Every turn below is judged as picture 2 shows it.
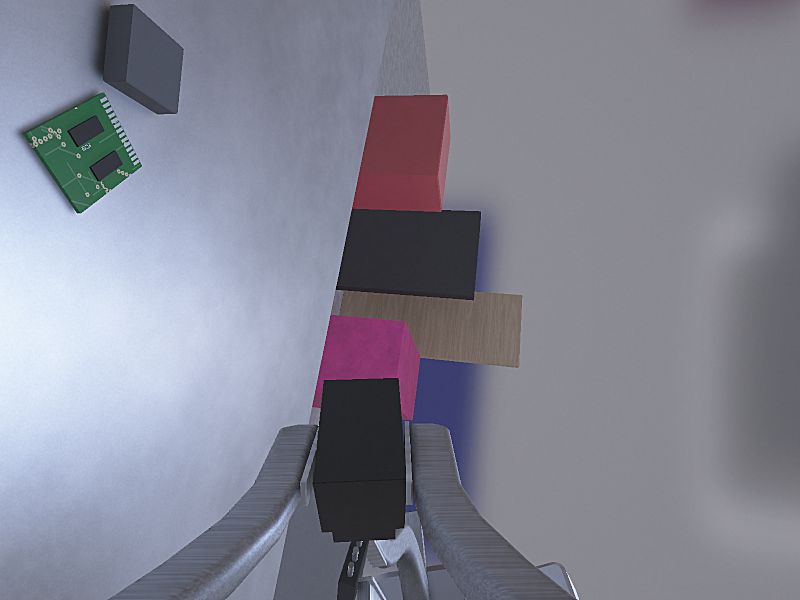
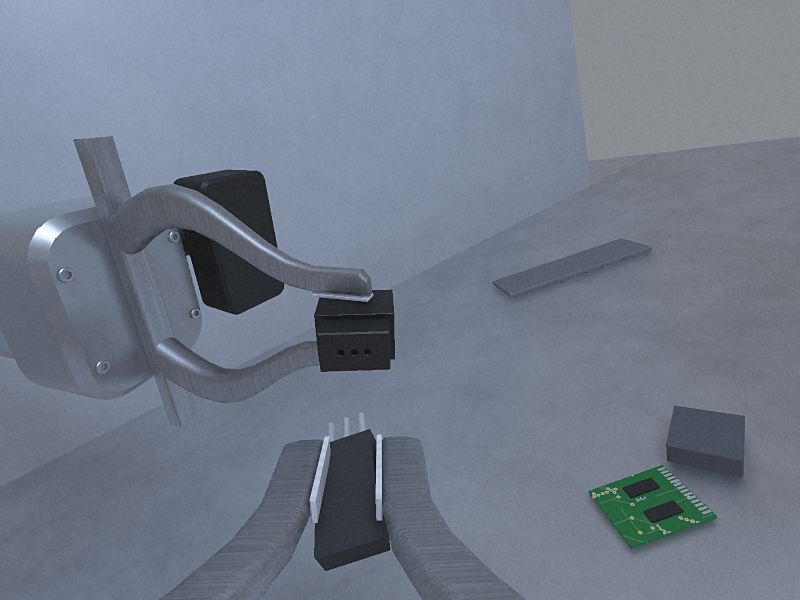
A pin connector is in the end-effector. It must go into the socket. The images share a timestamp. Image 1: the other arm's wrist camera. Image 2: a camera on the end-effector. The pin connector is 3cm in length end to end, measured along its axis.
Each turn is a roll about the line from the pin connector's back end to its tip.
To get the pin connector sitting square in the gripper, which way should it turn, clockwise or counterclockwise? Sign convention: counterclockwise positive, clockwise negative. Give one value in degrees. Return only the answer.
-17.3

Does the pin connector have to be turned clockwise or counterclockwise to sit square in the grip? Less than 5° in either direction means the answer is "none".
Clockwise
